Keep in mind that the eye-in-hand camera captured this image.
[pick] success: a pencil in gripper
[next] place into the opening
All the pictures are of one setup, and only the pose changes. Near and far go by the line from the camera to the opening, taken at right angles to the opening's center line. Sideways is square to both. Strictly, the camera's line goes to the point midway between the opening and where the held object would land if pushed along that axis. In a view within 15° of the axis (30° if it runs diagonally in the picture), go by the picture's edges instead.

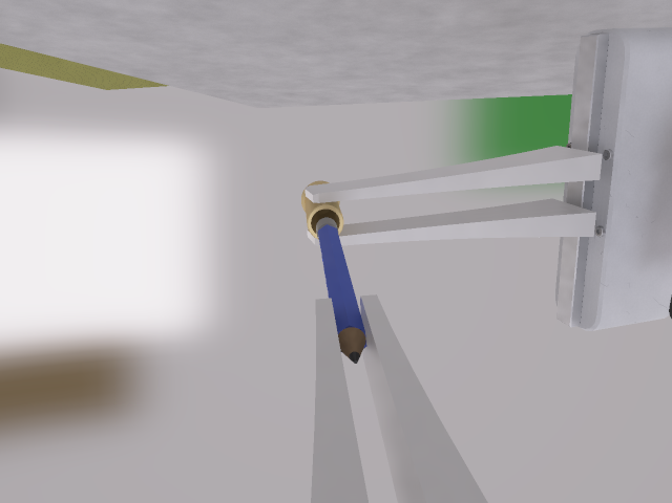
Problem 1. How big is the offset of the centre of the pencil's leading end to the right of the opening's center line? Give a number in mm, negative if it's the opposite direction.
0
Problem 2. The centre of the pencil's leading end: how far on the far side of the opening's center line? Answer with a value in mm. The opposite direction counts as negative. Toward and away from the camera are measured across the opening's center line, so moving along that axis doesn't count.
0
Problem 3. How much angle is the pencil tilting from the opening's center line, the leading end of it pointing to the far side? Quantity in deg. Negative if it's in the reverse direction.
0
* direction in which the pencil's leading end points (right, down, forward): [-0.08, -0.31, 0.95]

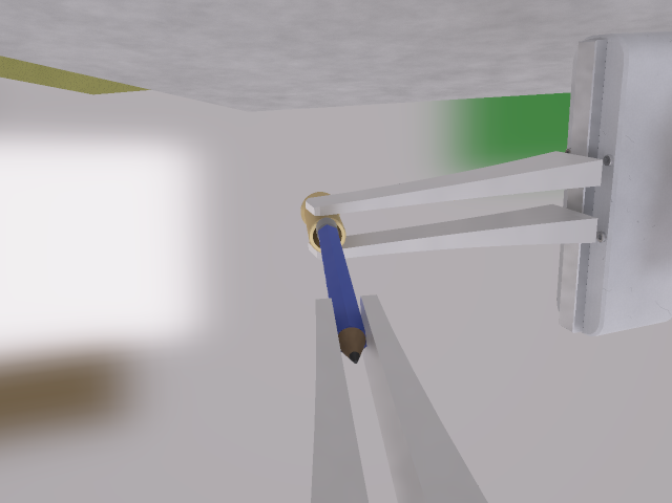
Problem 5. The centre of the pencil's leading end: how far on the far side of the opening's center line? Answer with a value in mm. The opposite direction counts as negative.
-4
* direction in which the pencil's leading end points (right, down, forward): [-0.08, -0.31, 0.95]

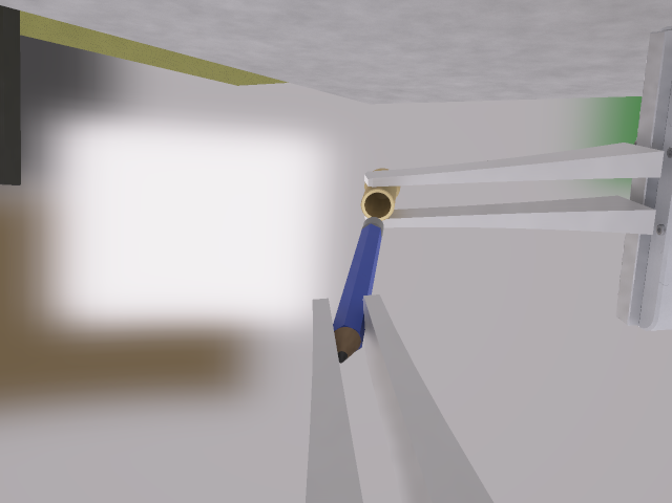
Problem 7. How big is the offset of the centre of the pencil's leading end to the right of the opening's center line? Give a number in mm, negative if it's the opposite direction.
0
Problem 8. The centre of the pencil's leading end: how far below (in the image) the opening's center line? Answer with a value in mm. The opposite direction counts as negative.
+1
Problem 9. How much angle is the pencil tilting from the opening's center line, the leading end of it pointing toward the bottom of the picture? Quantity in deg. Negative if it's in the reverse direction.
0
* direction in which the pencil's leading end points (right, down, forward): [0.13, -0.32, 0.94]

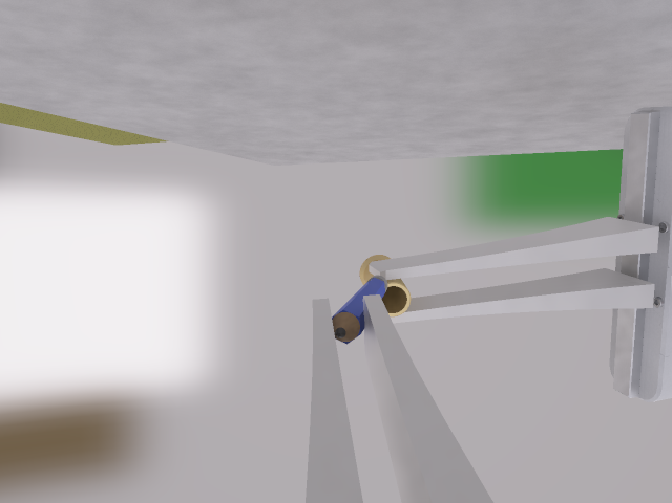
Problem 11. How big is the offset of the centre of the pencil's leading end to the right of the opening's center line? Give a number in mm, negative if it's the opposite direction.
-3
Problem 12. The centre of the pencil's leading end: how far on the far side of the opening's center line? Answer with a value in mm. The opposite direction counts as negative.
-8
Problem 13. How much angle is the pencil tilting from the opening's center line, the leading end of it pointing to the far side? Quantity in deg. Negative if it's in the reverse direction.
+16
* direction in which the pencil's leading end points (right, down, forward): [0.15, -0.04, 0.99]

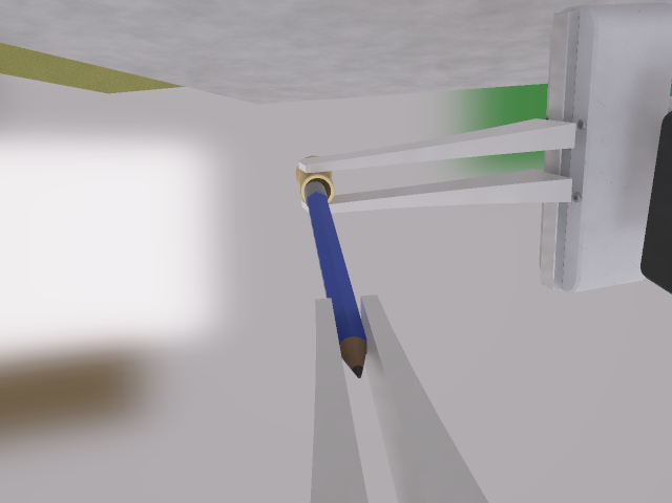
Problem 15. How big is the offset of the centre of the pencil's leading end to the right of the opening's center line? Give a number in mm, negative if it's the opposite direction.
-2
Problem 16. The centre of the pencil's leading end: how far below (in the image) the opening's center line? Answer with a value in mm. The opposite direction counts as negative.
-7
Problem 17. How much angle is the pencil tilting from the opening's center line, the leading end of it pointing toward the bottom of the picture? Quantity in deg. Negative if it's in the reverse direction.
-10
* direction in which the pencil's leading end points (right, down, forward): [-0.12, -0.47, 0.87]

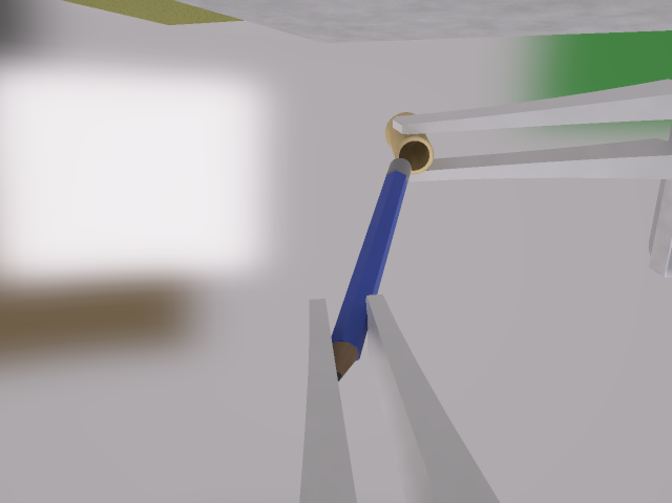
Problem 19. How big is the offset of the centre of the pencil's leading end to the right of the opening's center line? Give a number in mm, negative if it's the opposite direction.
-6
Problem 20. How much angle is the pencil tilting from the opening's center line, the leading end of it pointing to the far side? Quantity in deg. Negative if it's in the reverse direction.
-7
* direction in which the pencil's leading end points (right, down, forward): [0.23, -0.57, 0.79]
